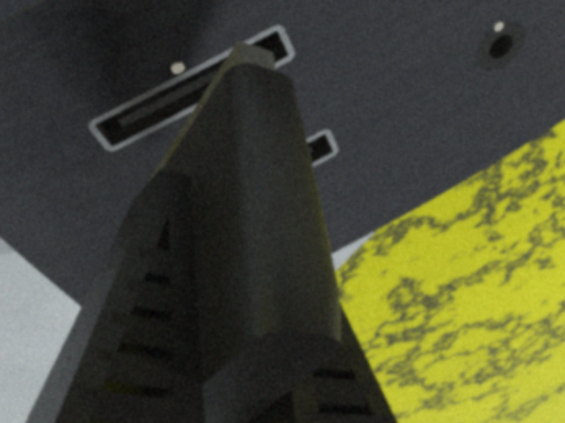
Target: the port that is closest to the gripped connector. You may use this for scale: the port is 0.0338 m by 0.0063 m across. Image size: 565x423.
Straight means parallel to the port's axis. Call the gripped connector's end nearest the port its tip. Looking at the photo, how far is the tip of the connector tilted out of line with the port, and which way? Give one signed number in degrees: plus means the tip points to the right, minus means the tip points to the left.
12°
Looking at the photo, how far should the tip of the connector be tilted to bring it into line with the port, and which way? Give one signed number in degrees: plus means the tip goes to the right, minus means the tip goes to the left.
-12°
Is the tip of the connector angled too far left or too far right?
Too far right
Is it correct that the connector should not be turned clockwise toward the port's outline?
No
